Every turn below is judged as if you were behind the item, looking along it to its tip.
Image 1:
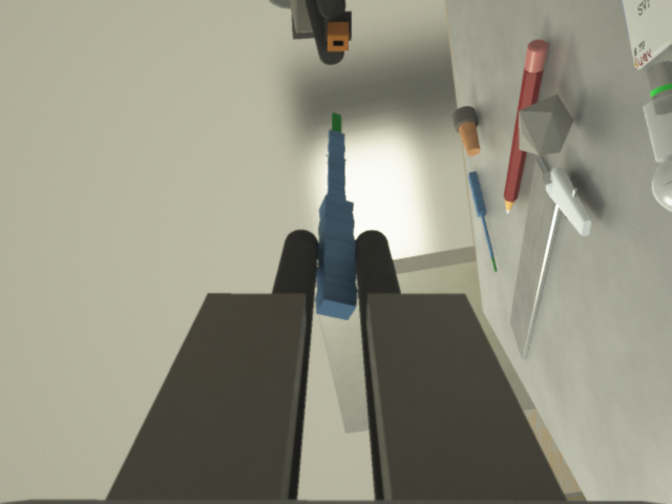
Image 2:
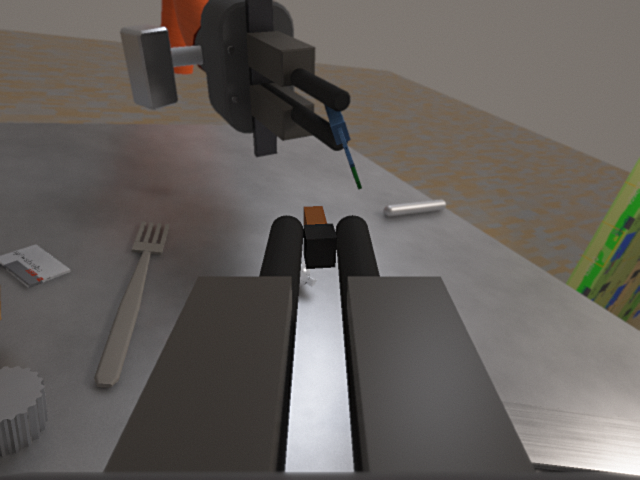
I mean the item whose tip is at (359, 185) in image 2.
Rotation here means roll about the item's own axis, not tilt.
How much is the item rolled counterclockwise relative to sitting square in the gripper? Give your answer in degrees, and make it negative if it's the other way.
-20
